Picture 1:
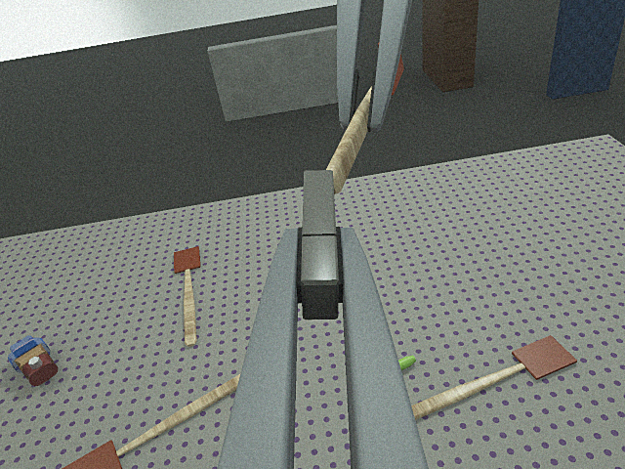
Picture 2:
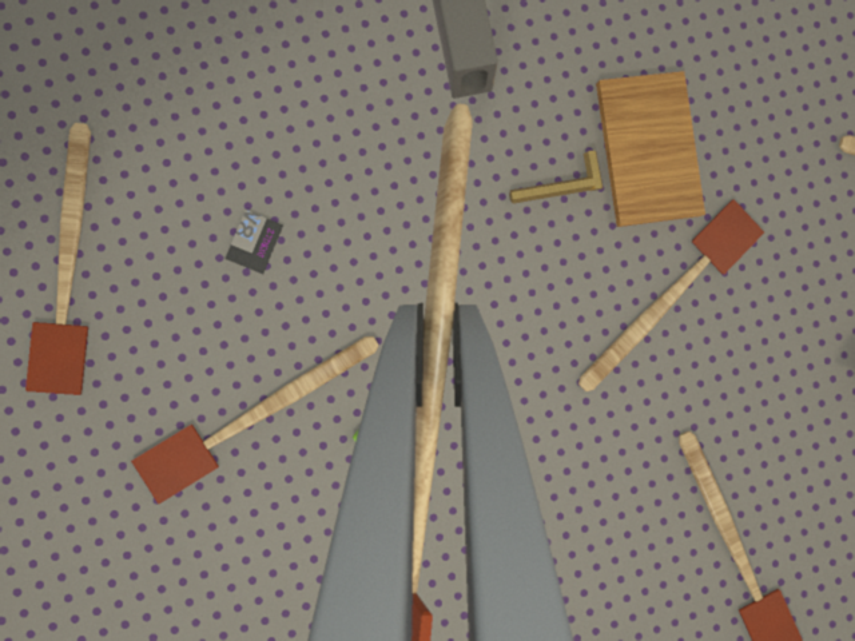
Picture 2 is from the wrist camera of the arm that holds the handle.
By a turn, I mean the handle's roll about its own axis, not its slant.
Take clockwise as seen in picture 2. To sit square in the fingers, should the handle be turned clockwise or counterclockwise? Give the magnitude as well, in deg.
Counterclockwise, 17°
